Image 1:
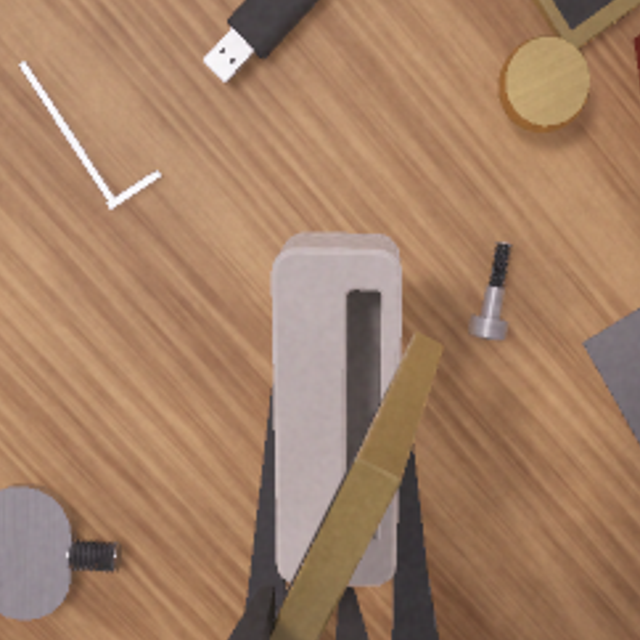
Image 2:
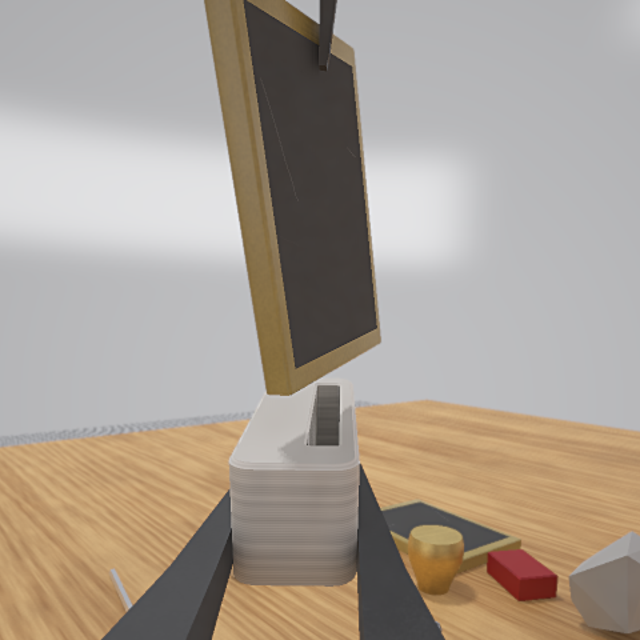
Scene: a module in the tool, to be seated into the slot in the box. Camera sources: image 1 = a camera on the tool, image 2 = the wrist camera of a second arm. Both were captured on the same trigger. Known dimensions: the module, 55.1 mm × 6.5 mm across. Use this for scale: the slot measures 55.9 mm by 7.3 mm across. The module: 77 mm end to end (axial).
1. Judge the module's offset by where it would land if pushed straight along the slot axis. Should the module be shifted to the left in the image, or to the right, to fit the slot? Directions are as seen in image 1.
It should be shifted to the left.
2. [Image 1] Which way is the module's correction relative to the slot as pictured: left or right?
Left
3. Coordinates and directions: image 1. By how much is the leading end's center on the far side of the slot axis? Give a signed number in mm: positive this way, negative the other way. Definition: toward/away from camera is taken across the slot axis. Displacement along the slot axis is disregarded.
3.6
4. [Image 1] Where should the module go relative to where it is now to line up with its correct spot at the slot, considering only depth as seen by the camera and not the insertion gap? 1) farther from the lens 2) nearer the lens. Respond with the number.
2
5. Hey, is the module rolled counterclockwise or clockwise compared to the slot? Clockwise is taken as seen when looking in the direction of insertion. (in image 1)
clockwise
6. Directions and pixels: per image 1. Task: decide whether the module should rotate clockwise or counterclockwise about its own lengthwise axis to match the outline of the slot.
counterclockwise
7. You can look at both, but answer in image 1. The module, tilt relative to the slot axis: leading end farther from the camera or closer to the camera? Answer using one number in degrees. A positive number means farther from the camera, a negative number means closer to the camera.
0
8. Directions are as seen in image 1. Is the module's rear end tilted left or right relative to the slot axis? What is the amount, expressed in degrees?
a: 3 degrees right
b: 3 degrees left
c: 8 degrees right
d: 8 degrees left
d
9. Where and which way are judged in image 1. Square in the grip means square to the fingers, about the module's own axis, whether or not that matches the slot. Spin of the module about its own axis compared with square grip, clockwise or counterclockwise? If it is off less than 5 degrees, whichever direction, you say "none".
clockwise
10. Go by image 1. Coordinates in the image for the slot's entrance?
[363, 420]
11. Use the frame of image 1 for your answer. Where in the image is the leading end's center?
[370, 455]
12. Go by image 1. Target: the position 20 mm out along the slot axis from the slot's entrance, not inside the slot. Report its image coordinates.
[361, 450]
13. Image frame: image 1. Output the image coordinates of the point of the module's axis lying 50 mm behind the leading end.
[328, 555]
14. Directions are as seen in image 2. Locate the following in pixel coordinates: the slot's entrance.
[326, 408]
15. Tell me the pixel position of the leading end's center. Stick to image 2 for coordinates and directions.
[333, 365]
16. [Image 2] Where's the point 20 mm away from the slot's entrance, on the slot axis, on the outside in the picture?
[327, 334]
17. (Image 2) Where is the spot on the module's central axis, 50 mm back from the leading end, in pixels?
[307, 153]
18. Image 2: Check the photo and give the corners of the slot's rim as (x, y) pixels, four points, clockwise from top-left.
[317, 383], [340, 383], [339, 445], [306, 444]
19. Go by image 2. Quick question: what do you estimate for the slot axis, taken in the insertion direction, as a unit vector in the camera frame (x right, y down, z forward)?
[-0.02, 0.96, 0.28]
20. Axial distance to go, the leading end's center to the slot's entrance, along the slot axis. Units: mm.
12.6 mm
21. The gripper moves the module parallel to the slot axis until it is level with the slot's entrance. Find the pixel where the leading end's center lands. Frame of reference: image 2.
[332, 412]
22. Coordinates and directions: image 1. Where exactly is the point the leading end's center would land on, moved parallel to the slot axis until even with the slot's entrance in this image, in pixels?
[371, 436]
